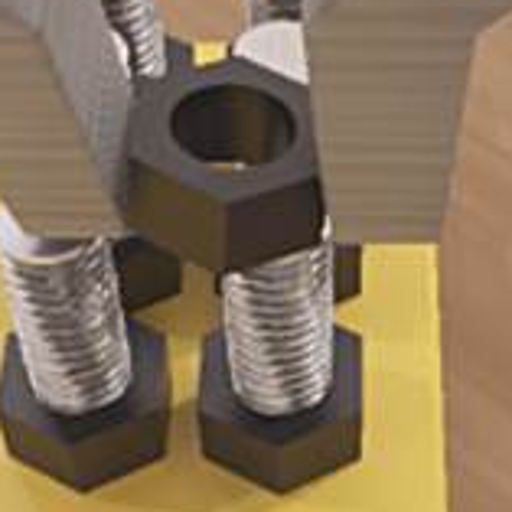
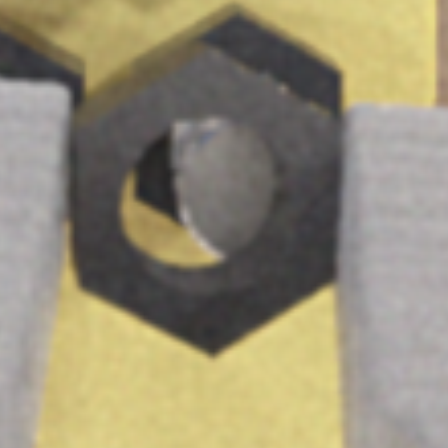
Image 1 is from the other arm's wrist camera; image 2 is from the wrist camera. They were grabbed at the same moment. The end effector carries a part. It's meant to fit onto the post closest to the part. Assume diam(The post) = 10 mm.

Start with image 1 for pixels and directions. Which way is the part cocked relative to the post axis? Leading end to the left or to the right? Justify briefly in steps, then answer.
Leading end at (228, 203)
10 mm back along its center line: (234, 110)
If it were straight, that would be at (221, 112)
The difference has a component of 12.9 px to the right
At about 12.49 px/mm, that's 12.9 / 12.49 = 1.0 mm
Its rear end leans asin(1.0 / 10) = 6° that way, so its leading end points to the left
=> left

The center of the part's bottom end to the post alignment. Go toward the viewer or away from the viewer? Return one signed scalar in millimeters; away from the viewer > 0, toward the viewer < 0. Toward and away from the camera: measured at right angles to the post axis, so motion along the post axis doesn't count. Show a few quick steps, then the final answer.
Image 1: leading end at (228, 203), post at (274, 220)
Image 2: leading end at (192, 183), post at (253, 193)
Let g be the gap along the axis, d the offset away from image 1's camera, and s the offset to the right in image 1
s ≈ -3.8 mm
In image 1 it looks 1.6 mm out along the axis: 0.71 g + 0.71 d + 0.01 s = 1.6
In image 2 it looks -1.6 mm out along the axis: 0.21 g - 0.96 d + 0.16 s = -1.6
Solving: g = 1.0 mm, d = 1.3 mm
=> -1.3

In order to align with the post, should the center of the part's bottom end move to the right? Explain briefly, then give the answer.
Leading end at (228, 203), post at (274, 220)
Gap along the axis ≈ 1.1 mm
Pushed straight on, it lands at (229, 212)
Its miss has a component of 44.1 px to the left
Scale that way ≈ 11.63 px/mm
Offset = 44.1 / 11.63 = 3.8 mm
=> yes

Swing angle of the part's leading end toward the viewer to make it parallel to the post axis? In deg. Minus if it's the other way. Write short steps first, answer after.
If it were straight, the part would be seen about 46° from end-on
It's seen about 47° from end-on
Its rear end leans 47 - 46 = 1° away from the viewer, so its leading end points toward the viewer
=> -1
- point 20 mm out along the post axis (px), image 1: (265, 28)
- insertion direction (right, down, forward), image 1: [0.03, 0.58, 0.82]
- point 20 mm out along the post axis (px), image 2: (273, 269)
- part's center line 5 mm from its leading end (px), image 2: (203, 196)
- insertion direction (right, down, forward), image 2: [-0.14, -0.17, 0.97]
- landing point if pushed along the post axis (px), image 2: (192, 180)
